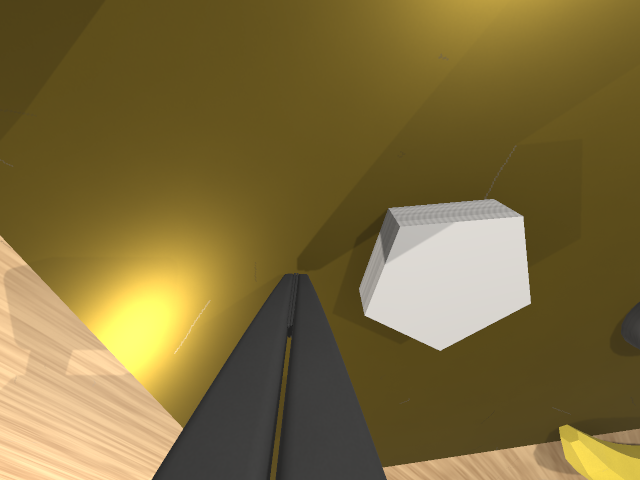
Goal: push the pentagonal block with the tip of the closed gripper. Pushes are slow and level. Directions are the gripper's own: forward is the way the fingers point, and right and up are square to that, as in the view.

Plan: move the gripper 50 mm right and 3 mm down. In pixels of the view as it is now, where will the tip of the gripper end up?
(396, 283)

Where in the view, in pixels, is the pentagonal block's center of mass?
(441, 275)

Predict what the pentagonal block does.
It slides, and turns counterclockwise by about 15° (seen from above).
